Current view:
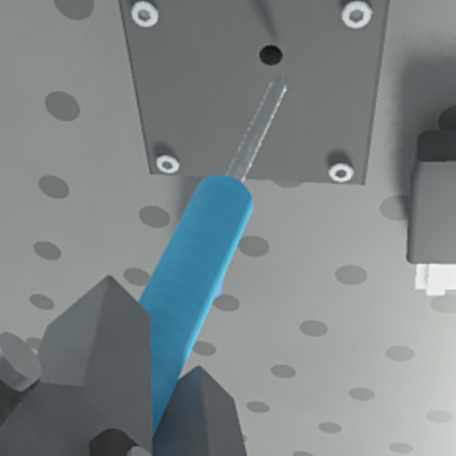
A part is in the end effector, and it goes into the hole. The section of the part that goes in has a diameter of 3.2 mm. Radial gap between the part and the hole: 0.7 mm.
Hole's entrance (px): (270, 55)
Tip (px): (284, 73)
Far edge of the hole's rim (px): (269, 65)
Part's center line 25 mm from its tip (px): (250, 144)
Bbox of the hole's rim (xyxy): [259, 45, 282, 65]
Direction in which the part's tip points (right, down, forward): [0.35, -0.75, 0.57]
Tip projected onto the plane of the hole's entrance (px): (286, 64)
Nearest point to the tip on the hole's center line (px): (269, 63)
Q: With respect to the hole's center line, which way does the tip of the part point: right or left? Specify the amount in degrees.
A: 8 degrees right
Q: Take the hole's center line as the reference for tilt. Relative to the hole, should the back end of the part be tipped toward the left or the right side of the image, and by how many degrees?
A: Toward the right side, 8 degrees
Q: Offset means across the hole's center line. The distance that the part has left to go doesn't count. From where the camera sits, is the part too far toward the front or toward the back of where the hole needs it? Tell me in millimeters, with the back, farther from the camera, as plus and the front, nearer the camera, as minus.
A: +1.5 mm
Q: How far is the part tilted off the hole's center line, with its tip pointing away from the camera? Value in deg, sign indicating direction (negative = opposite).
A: 8
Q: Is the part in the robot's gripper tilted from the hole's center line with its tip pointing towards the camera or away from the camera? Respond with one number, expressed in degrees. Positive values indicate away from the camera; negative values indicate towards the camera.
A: 8
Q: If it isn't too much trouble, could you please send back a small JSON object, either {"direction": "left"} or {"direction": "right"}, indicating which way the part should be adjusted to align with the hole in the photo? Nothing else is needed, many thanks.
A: {"direction": "left"}
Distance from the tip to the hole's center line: 3.6 mm
